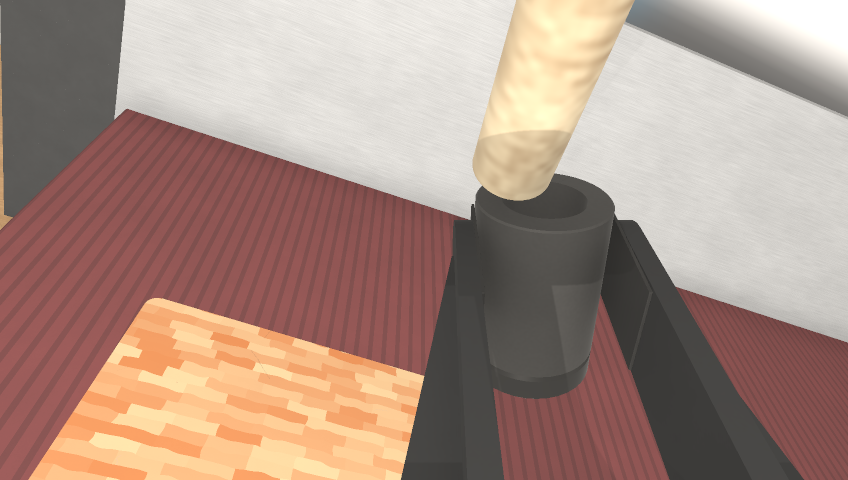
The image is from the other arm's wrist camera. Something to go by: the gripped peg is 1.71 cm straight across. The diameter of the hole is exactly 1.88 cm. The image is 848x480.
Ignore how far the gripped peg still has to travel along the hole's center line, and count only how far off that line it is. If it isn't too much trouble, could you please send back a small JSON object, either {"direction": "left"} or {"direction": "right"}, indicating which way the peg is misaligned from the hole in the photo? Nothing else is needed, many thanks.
{"direction": "left"}

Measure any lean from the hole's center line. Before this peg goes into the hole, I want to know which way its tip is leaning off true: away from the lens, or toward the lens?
Away from the lens

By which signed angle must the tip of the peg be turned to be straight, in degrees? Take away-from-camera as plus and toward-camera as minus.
-26°

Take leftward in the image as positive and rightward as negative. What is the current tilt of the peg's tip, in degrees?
11°

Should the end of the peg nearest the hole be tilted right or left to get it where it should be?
right
